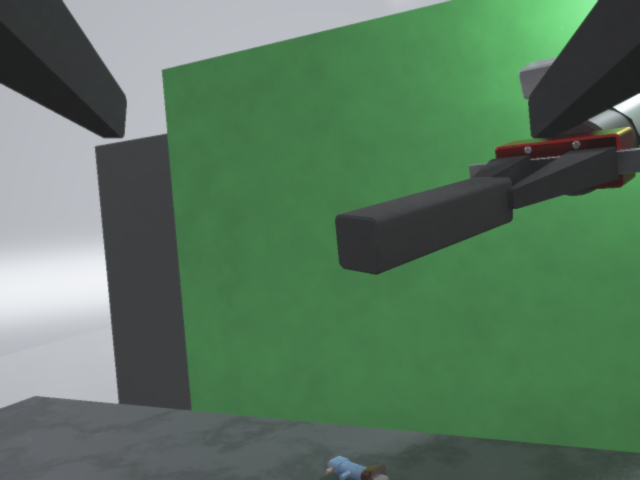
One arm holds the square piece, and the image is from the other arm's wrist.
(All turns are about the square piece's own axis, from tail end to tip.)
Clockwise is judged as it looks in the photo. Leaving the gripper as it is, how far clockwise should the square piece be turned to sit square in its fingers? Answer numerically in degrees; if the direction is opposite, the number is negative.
-4.2
